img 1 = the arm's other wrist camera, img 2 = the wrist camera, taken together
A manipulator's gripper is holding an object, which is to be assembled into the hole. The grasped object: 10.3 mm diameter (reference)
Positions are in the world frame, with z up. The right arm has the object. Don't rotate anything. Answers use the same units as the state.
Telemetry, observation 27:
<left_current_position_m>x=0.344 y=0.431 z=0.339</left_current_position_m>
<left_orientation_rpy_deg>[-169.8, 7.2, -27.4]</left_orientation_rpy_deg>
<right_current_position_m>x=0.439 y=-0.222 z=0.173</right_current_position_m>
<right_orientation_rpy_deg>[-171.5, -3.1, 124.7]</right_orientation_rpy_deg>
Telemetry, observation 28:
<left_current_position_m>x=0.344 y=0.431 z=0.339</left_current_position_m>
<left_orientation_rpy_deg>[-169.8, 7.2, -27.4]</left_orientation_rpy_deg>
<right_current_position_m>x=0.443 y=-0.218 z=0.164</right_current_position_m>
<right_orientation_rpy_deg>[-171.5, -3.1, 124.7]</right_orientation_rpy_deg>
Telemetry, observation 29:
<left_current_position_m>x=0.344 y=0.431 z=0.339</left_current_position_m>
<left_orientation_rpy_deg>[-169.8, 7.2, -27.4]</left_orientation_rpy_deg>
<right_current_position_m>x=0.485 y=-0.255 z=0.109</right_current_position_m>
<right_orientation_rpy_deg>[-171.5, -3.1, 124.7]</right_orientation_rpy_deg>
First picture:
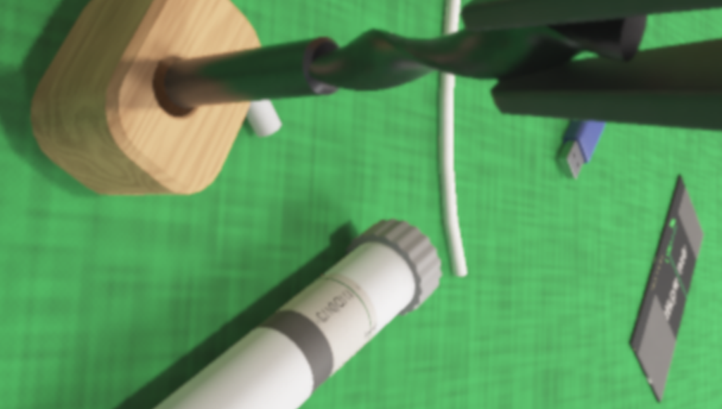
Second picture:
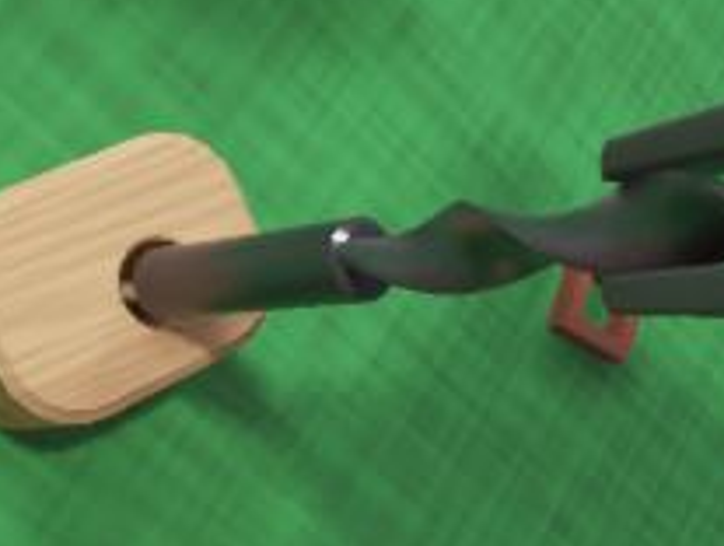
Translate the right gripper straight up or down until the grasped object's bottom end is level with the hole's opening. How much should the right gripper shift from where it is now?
x=0.000 y=0.000 z=-0.001
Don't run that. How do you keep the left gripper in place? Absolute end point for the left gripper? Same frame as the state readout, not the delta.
x=0.344 y=0.431 z=0.339
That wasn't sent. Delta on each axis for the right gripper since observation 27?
x=0.046 y=-0.033 z=-0.064
